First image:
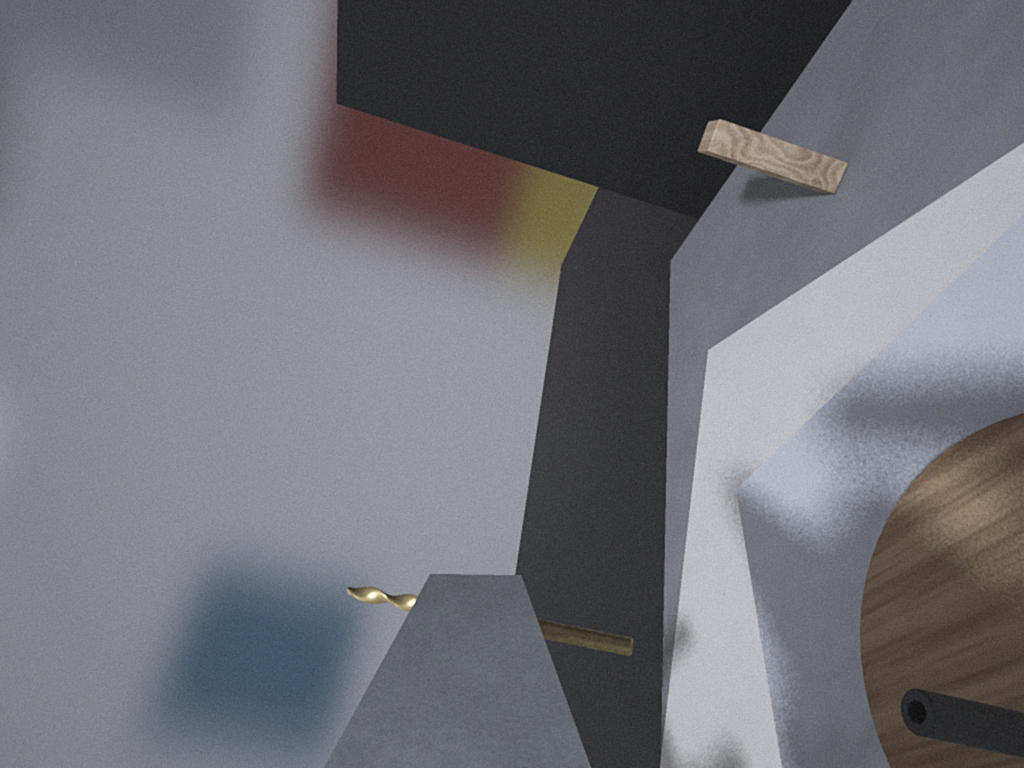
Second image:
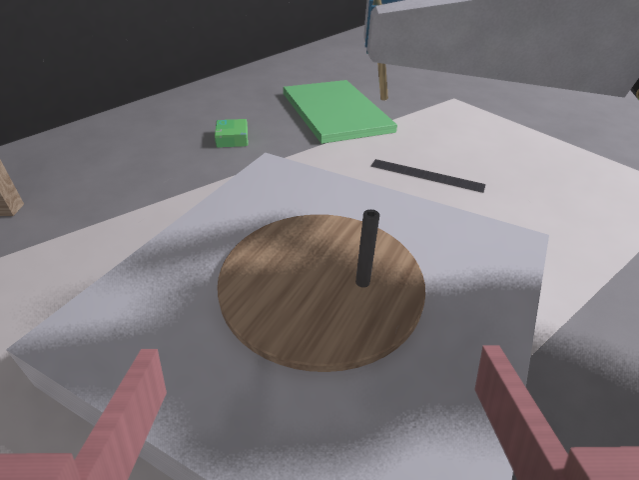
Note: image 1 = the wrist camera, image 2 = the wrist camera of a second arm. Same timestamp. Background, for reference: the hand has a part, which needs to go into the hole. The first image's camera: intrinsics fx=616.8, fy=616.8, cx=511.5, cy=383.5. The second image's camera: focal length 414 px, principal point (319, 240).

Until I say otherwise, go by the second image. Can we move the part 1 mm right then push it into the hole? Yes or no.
No. Swing the part's tail end 10.0° right and 13.5° to the far side, pivoting on its leading end. Then make that move, and push it straight in.
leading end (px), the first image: (631, 647)
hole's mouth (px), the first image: (916, 711)
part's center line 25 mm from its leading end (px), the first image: (495, 619)
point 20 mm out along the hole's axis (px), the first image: (822, 691)
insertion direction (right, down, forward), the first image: [0.96, 0.26, 0.13]
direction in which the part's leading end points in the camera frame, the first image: [0.98, 0.14, -0.14]
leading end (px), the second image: (384, 98)
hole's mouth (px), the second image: (371, 213)
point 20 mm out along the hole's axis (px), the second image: (376, 179)
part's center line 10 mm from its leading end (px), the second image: (382, 76)
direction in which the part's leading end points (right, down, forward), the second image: [0.19, 0.61, 0.77]
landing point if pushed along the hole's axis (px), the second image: (369, 213)
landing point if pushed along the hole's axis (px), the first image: (913, 708)

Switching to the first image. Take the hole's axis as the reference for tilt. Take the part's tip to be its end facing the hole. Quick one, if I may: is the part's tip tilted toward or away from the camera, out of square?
Toward

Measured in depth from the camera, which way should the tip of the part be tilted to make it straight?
Away from the camera
